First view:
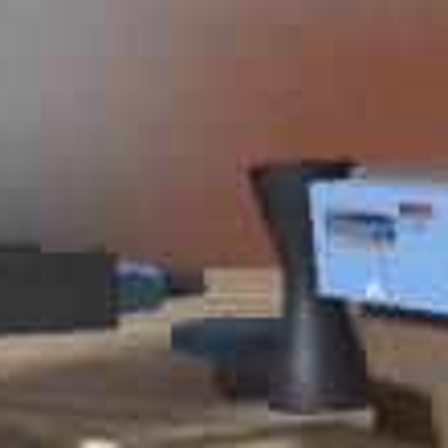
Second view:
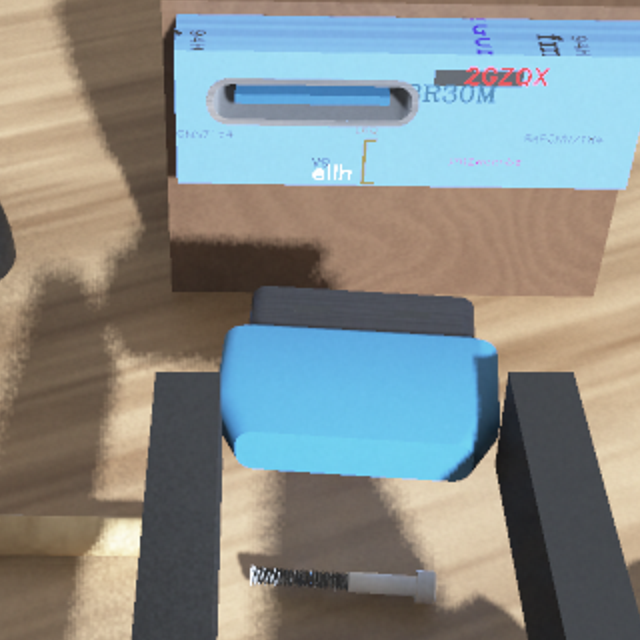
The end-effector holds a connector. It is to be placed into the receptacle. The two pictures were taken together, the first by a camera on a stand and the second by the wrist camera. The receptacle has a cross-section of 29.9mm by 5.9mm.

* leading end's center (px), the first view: (182, 277)
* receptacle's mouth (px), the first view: (359, 228)
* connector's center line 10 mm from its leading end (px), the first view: (133, 284)
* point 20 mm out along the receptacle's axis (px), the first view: (268, 238)
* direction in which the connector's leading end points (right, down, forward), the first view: [0.97, -0.10, 0.22]
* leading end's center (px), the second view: (362, 305)
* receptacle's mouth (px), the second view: (312, 102)
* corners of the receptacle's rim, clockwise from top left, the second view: (213, 83), (413, 86), (409, 121), (213, 118)
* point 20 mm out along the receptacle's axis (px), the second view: (316, 179)
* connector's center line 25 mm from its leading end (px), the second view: (354, 440)
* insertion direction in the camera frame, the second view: [0.00, -0.71, 0.71]
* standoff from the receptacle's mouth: 41.7 mm
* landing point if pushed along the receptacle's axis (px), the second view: (348, 131)
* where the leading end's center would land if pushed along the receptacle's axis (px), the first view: (374, 253)

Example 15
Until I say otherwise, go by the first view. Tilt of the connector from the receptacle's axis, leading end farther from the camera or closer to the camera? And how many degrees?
closer, 5°

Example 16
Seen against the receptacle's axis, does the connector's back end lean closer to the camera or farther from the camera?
farther

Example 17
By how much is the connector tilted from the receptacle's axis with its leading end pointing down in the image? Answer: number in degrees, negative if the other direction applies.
0

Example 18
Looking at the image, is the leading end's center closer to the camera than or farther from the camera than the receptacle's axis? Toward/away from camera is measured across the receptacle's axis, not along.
closer

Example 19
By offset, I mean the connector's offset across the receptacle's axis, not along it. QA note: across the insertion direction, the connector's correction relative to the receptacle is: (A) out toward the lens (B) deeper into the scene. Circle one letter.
B

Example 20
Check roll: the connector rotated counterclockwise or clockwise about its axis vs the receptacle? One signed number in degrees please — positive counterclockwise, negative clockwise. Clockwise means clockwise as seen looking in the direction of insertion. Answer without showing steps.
1

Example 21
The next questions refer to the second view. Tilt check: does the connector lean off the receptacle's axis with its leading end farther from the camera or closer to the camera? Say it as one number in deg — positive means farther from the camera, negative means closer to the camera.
0
